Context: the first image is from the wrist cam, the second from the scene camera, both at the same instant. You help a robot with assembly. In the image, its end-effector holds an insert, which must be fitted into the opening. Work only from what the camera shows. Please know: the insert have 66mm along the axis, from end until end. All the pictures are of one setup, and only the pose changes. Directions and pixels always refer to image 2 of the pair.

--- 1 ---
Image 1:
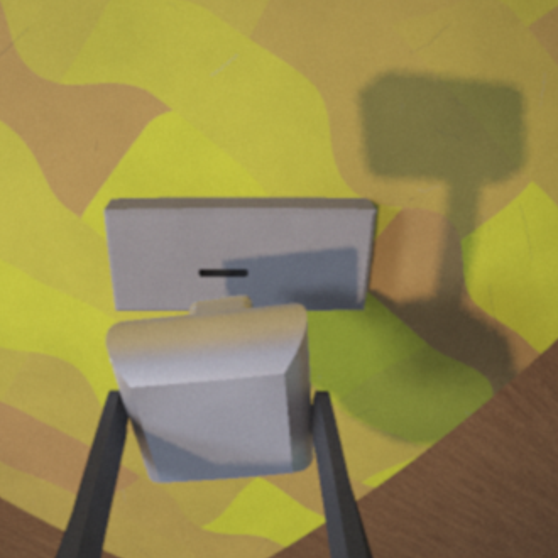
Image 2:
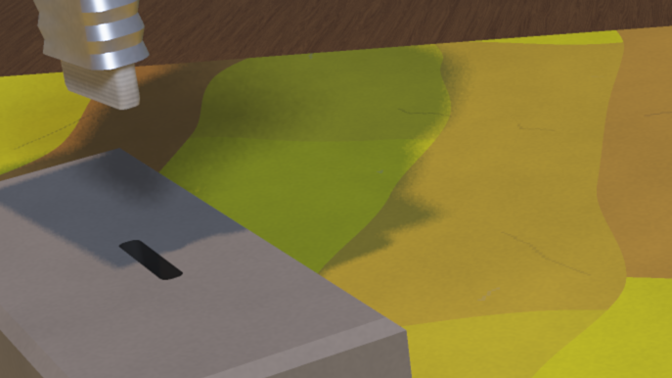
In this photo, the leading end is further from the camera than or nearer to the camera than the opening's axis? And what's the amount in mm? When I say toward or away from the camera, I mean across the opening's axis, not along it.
Nearer, 1 mm
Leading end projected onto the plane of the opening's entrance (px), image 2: [132, 263]

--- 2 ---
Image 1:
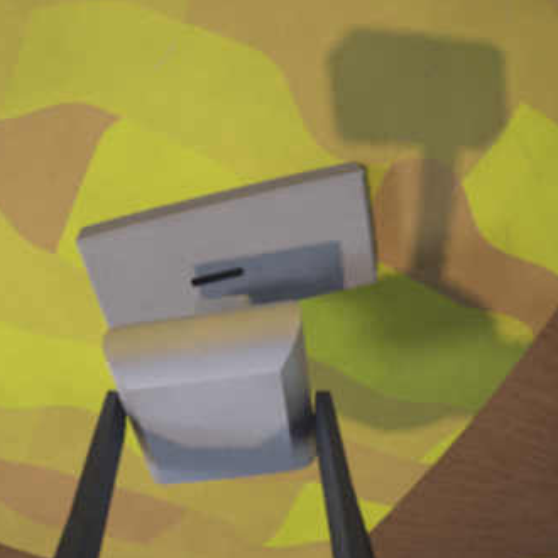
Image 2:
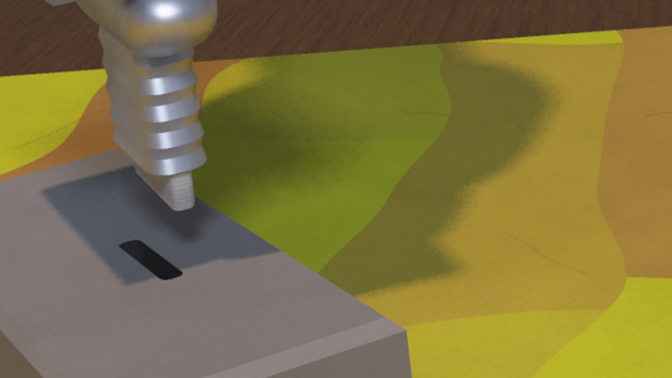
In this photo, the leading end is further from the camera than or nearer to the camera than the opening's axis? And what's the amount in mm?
Further, 1 mm
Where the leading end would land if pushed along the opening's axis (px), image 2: [175, 251]

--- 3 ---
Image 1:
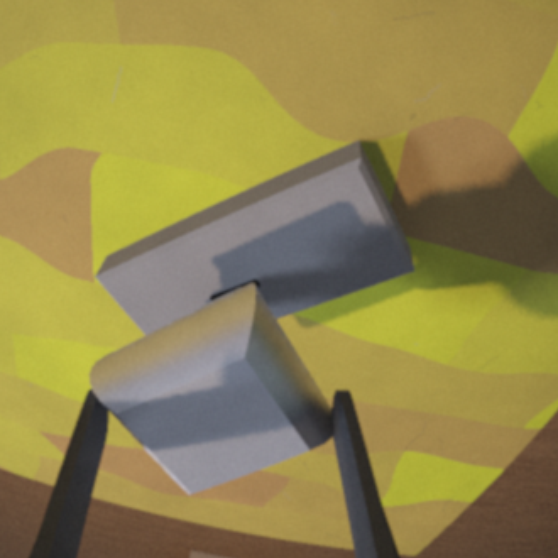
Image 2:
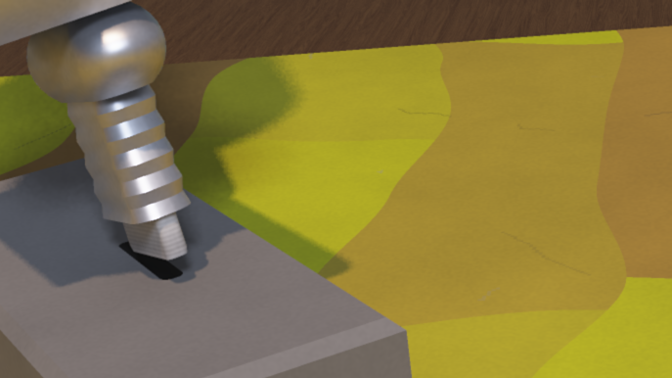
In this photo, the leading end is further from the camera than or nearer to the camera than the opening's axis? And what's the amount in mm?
Nearer, 5 mm
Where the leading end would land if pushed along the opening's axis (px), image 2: [162, 268]

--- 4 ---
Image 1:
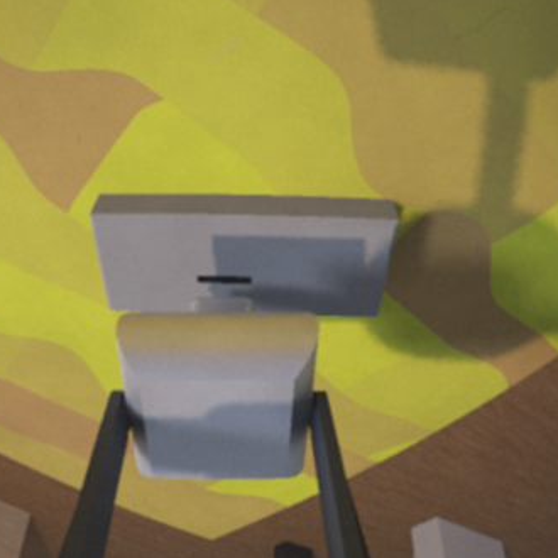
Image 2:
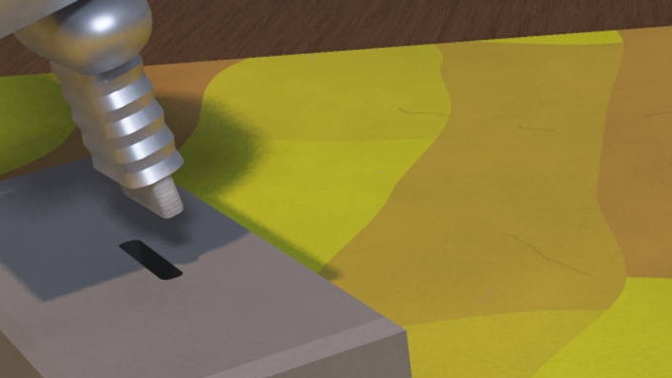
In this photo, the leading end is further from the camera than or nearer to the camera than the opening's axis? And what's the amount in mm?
Further, 1 mm
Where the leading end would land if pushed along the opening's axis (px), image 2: [162, 255]
